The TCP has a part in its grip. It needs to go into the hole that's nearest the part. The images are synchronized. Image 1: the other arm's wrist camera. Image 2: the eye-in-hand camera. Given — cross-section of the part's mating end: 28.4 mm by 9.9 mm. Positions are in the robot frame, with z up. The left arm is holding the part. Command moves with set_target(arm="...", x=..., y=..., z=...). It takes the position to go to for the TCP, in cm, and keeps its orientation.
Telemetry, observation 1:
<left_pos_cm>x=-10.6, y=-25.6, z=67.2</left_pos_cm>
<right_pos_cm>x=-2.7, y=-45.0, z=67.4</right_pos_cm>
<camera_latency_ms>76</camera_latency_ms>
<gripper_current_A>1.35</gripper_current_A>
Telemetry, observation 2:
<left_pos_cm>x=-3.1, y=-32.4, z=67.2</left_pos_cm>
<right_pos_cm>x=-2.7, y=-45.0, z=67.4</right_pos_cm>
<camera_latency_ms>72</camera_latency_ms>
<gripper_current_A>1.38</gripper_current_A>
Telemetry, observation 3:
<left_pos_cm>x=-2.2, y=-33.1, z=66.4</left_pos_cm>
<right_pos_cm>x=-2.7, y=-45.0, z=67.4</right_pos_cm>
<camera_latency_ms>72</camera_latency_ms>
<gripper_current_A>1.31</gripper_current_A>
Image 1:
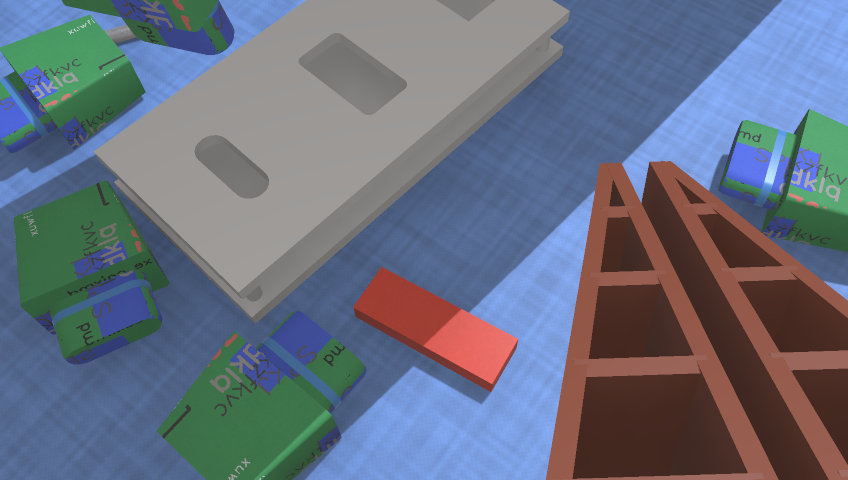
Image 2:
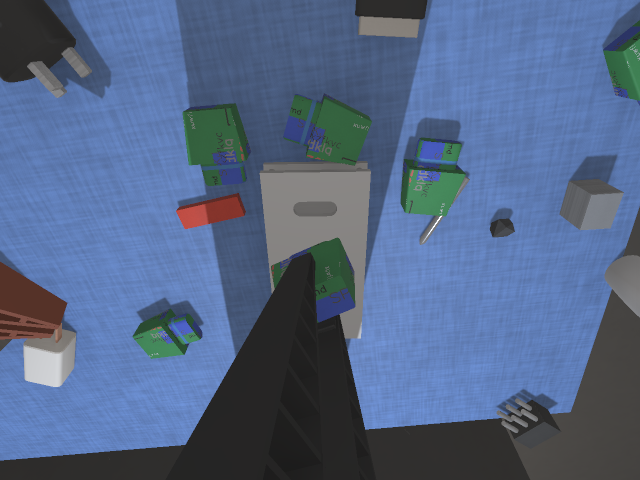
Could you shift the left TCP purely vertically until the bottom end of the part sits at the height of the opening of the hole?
set_target(arm="left", x=-2.2, y=-33.1, z=60.9)
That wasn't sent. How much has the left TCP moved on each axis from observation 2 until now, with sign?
x=0.9, y=-0.7, z=-0.8
